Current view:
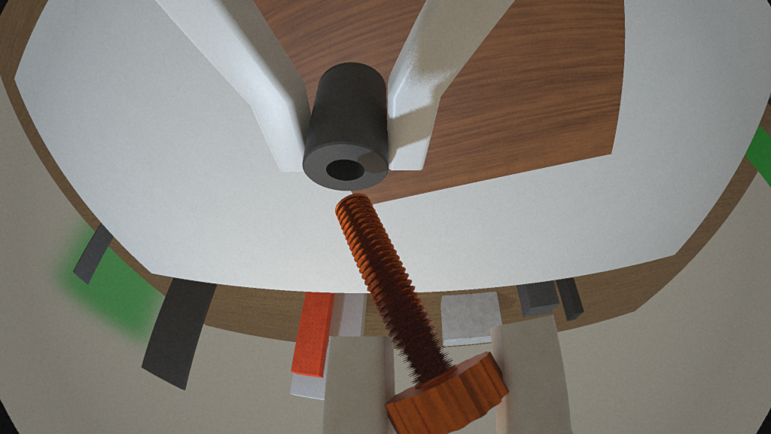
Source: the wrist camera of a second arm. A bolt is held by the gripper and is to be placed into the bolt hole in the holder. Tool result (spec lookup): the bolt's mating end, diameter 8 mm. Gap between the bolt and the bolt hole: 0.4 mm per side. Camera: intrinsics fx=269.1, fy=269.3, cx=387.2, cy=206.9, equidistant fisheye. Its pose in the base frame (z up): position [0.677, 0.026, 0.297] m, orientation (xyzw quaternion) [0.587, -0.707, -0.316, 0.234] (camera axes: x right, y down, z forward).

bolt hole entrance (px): (345, 170)
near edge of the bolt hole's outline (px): (345, 159)
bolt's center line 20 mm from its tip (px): (391, 289)
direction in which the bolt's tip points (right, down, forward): [-0.41, -0.74, 0.53]
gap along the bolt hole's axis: 8.9 mm
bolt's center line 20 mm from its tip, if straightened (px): (350, 302)
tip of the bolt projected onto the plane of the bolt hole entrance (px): (353, 170)
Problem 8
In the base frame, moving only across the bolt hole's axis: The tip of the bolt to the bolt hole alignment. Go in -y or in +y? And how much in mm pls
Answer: 1.9 mm +y
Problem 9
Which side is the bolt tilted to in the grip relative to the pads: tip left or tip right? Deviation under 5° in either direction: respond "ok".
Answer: left
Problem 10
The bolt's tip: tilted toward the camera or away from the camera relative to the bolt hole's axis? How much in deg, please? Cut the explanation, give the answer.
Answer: 13° away
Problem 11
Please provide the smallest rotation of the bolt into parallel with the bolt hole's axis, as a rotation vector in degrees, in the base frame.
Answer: [-23, -4, -8]
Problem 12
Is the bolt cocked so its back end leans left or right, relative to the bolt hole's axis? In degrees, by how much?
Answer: 21° right
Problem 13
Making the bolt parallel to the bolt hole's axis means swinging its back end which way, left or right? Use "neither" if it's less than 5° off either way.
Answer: left
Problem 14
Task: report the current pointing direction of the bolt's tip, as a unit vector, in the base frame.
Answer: [0.22, 0.41, -0.89]
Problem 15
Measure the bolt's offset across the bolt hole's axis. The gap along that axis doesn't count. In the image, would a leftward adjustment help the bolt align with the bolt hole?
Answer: Yes
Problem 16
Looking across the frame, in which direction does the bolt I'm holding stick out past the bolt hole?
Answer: To the right.
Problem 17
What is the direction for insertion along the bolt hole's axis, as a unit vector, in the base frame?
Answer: [0.32, 0.00, -0.95]
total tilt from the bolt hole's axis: 25°
